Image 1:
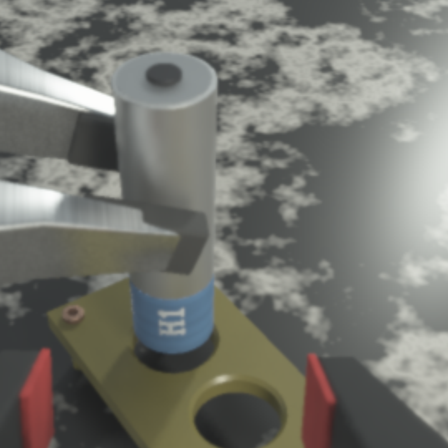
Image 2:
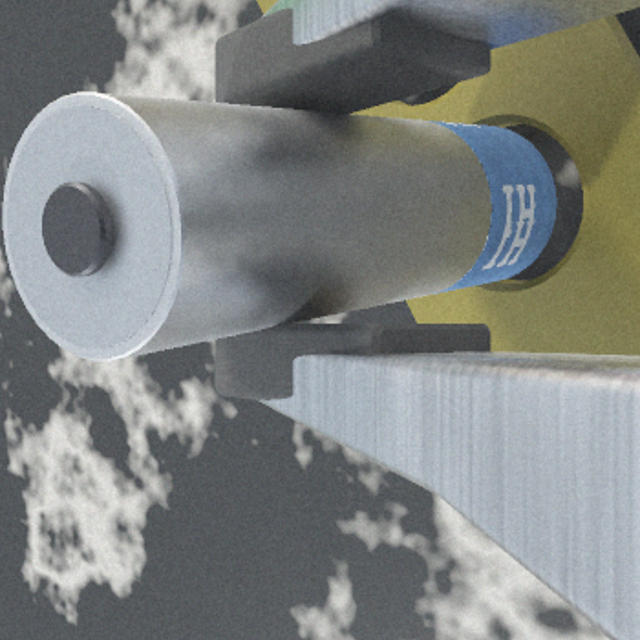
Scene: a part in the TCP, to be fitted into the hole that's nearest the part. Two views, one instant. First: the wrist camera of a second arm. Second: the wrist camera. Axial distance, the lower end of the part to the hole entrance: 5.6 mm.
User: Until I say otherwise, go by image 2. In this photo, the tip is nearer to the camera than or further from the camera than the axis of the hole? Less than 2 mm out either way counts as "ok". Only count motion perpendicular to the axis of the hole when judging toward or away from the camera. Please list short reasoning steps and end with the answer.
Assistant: Image 2: tip at (484, 204), hole at (502, 204)
Image 1: tip at (173, 324), hole at (173, 338)
Let g be the gap along the axis, d the offset away from image 2's camera, and s the offset downward in image 2
s ≈ -0.1 mm
In image 2 it looks 2.5 mm out along the axis: 0.43 g + 0.91 d = 2.5
In image 1 it looks 3.7 mm out along the axis: 0.68 g + 0.05 d + 0.73 s = 3.7
Solving: g = 5.5 mm, d = 0.1 mm
Answer: ok
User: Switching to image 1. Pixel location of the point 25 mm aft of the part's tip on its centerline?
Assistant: (170, 252)
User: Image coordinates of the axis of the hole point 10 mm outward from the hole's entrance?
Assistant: (172, 312)
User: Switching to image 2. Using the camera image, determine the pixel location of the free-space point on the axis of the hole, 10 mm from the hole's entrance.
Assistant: (470, 206)
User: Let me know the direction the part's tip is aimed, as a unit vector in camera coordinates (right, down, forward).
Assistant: [0.58, -0.13, 0.81]
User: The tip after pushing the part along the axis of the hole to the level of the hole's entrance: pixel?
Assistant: (502, 203)
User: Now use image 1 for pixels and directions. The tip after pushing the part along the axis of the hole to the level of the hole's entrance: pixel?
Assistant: (174, 339)
